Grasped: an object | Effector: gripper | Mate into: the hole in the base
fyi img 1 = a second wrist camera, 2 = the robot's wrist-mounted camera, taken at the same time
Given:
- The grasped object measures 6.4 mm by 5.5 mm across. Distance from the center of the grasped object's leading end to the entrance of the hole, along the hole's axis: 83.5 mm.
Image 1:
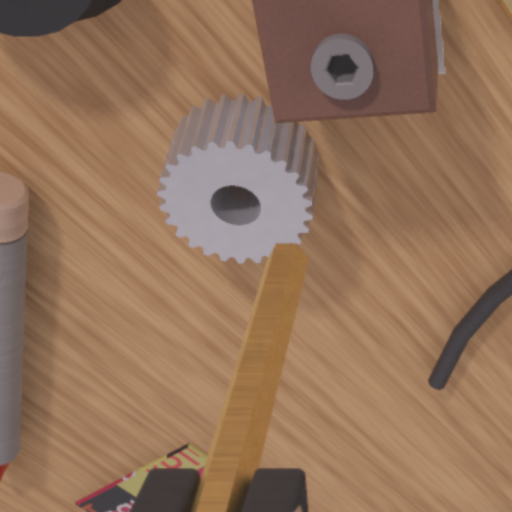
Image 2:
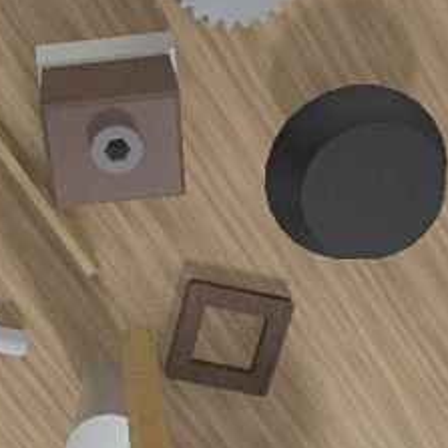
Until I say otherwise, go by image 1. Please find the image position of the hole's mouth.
(342, 69)
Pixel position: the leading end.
(288, 257)
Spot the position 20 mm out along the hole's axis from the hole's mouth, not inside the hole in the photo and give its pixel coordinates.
(332, 104)
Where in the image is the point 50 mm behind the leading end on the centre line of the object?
(230, 473)
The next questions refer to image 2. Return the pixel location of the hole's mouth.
(117, 150)
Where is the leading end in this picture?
(137, 334)
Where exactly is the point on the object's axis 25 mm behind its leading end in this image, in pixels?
(146, 420)
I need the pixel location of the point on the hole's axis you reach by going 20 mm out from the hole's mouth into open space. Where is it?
(120, 183)
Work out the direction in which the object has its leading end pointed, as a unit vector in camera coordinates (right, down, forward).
[0.00, -0.51, 0.86]
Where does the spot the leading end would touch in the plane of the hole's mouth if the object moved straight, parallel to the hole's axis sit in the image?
(118, 152)
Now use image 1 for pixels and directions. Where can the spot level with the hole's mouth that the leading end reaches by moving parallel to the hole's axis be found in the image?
(340, 67)
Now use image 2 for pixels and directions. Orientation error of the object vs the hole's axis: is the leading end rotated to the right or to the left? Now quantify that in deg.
0 deg
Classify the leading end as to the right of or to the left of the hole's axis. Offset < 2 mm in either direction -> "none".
none
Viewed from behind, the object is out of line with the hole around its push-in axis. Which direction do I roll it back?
Counterclockwise
